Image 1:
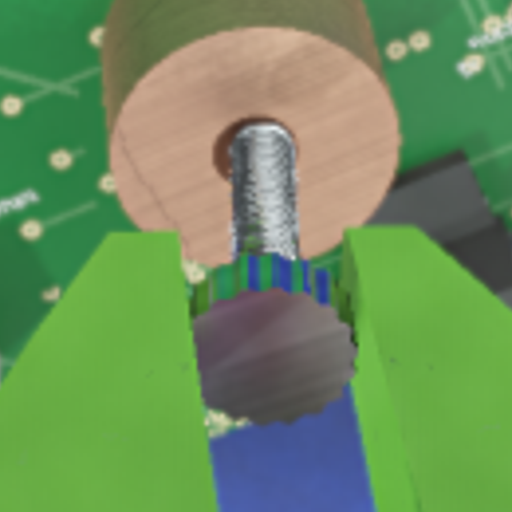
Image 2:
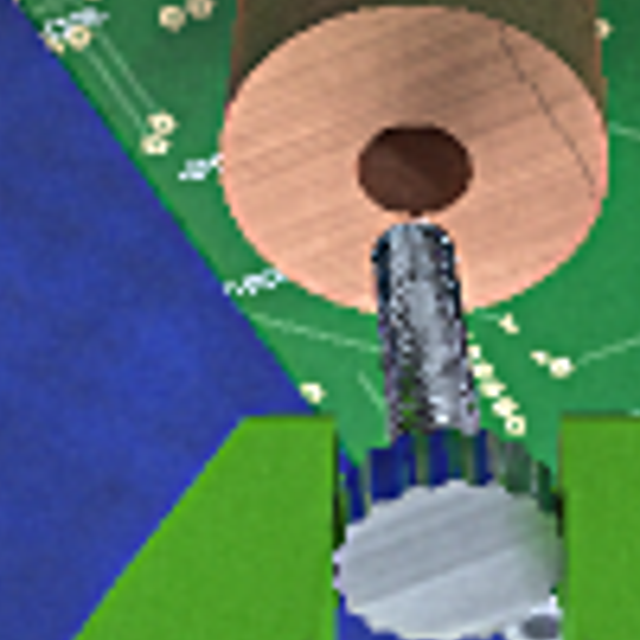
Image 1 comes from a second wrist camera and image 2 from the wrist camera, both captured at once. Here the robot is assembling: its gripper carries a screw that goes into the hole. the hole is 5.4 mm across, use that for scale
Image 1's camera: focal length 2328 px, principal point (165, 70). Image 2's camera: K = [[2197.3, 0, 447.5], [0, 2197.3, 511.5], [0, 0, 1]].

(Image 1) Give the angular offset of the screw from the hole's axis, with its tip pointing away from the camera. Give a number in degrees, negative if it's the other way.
0
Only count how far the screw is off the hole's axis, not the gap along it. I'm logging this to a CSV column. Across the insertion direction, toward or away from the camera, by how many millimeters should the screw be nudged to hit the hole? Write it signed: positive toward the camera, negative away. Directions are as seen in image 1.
-2.2
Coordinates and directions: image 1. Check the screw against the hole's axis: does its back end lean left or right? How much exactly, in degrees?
Left, 5°
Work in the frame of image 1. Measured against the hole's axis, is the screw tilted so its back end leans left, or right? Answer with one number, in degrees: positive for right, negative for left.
-5
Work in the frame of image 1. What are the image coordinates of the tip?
(263, 149)
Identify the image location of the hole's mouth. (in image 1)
(255, 152)
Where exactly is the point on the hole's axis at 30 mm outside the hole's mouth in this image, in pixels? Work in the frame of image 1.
(315, 473)
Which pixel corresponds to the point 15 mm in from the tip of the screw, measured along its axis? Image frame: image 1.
(267, 302)
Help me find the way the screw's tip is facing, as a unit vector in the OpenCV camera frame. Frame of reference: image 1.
[0.02, -0.53, 0.85]
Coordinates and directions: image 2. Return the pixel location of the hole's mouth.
(414, 170)
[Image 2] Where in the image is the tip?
(412, 251)
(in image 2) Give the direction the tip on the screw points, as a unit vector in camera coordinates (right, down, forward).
[-0.09, -0.72, 0.69]
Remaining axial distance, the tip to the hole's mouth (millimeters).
3.1 mm
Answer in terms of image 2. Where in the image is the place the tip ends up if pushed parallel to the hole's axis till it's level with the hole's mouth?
(413, 208)
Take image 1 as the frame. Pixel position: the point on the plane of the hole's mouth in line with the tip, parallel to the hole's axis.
(257, 122)
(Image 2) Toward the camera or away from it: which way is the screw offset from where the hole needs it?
Away
